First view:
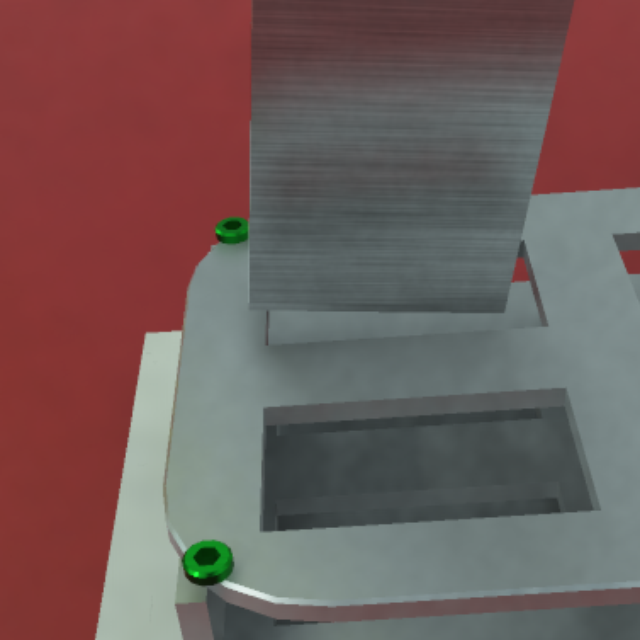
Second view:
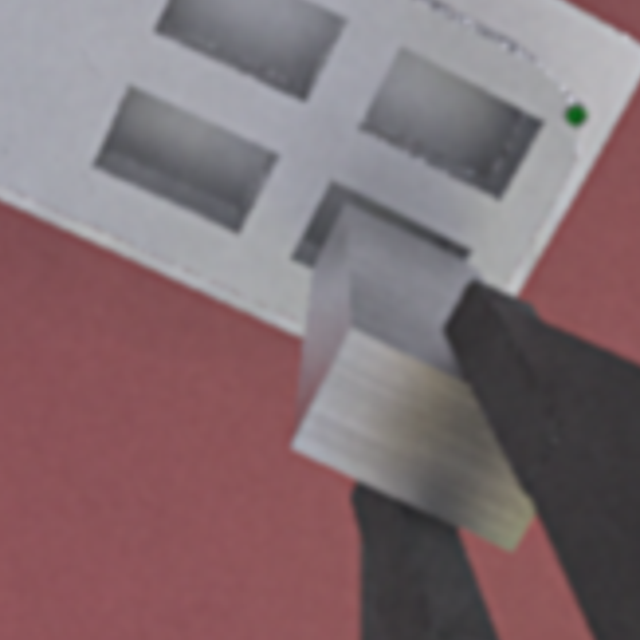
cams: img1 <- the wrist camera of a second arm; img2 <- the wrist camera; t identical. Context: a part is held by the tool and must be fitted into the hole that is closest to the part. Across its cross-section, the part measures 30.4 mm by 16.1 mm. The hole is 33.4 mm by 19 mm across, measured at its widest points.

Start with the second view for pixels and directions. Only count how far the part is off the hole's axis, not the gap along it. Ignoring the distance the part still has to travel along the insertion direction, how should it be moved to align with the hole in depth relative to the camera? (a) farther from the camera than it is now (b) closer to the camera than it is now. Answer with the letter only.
b

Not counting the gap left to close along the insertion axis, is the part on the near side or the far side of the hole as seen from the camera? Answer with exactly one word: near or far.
far

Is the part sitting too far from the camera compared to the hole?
Yes

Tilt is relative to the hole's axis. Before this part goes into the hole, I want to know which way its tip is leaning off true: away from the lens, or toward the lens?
Away from the lens

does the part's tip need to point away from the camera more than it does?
no

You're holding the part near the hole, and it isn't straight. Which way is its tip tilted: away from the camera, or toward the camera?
away

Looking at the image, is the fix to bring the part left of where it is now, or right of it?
The fix is to bring it left.

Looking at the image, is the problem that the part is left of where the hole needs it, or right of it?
It's right of it.

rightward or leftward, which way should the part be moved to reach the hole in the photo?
leftward
